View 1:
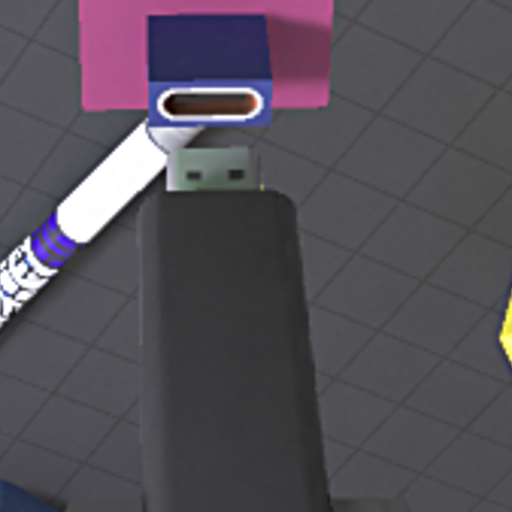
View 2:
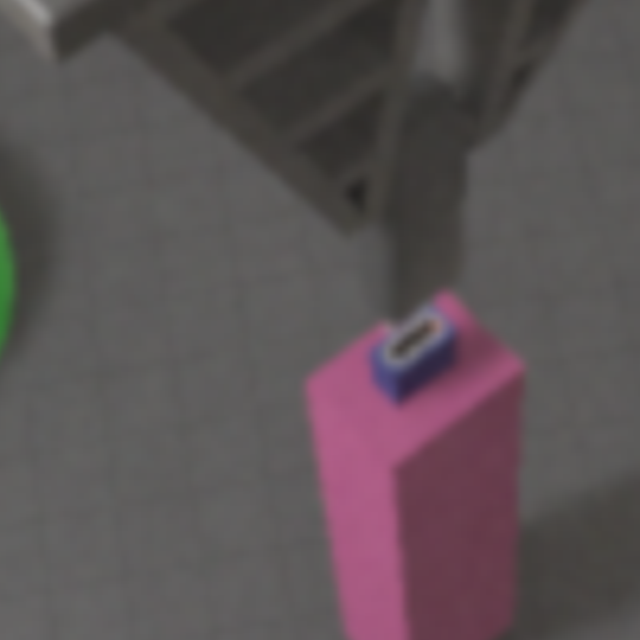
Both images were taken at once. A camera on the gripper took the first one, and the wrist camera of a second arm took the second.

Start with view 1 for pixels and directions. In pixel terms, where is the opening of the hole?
(210, 103)
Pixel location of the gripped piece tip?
(212, 156)
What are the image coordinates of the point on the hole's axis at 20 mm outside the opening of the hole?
(221, 277)
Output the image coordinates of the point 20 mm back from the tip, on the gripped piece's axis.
(225, 351)
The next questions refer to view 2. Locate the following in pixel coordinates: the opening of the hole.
(413, 339)
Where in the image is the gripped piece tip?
(411, 312)
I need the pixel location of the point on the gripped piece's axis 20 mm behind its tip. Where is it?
(411, 232)
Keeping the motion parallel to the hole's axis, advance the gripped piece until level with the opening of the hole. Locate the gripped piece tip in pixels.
(412, 338)
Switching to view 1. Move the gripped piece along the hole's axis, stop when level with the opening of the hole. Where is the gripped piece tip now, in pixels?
(209, 102)
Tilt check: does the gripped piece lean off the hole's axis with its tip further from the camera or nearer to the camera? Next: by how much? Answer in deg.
2° nearer
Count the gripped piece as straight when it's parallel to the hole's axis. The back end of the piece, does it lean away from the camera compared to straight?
Yes
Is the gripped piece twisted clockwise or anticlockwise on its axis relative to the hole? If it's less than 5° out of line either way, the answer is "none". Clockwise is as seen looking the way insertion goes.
none
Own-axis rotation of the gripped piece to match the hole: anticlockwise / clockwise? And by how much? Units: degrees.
0°
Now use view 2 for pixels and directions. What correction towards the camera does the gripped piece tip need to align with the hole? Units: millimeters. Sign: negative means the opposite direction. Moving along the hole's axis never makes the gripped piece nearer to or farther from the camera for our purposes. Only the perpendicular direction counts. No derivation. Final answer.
+0.1
